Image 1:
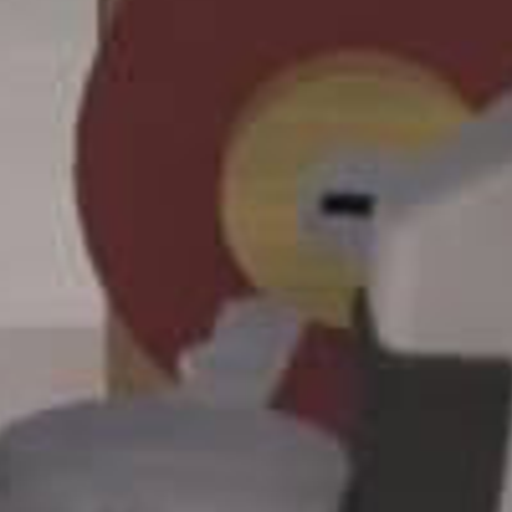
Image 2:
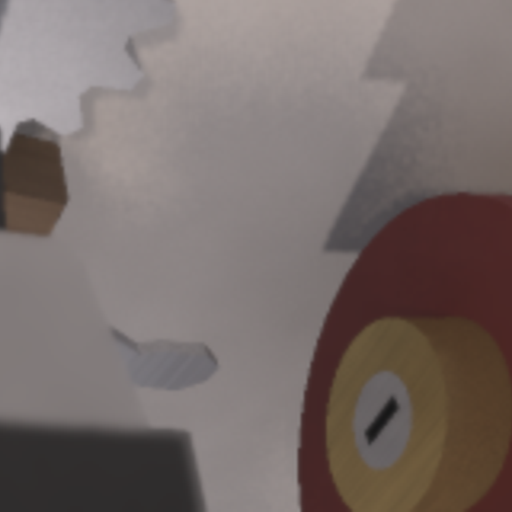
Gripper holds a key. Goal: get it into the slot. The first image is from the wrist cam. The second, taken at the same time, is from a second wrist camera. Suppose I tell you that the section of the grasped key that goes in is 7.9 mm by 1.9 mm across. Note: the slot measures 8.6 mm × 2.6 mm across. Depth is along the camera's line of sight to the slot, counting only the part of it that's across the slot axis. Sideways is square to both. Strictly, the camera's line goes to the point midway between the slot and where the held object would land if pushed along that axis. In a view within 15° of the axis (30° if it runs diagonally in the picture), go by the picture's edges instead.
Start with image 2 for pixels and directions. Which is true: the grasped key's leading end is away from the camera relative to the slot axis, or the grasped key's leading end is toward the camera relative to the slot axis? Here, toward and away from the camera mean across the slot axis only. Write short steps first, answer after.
Image 2: tip at (212, 368), slot at (381, 420)
Image 1: tip at (264, 307), slot at (362, 205)
Let g be the gap along the axis, d the offset away from image 2's camera, and s the offset downward in image 2
s ≈ -7.0 mm
In image 2 it looks 20.0 mm out along the axis: 0.83 g + 0.56 d + 0.02 s = 20.0
In image 1 it looks -10.0 mm across the axis (right is positive): 0.62 d + 0.79 s = -10.0
Solving: g = 29.1 mm, d = -7.2 mm
Answer: toward

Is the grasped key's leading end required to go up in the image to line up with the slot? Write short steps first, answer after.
Tip at (212, 368), slot at (381, 420)
Gap along the axis ≈ 29.2 mm
Pushed straight in, it lands at (415, 368)
Its miss has a component of 50.2 px up in the image
Scale that way ≈ 7.22 px/mm
Offset = 50.2 / 7.22 = 7.0 mm
Answer: no

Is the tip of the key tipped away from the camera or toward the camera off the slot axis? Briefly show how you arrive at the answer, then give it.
Tip at (212, 368)
10 mm back along its center line: (140, 358)
If it were straight, that would be at (132, 363)
The difference has a component of 5.5 px toward the camera
At about 3.1 px/mm, that's 5.5 / 3.1 = 1.8 mm
Its back end leans asin(1.8 / 10) = 10° that way, so its tip points away from the camera
Answer: away
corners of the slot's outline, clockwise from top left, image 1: (321, 191), (405, 195), (403, 219), (320, 214)
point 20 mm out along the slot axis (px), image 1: (374, 270)
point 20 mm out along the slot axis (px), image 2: (249, 423)
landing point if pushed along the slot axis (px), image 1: (264, 207)
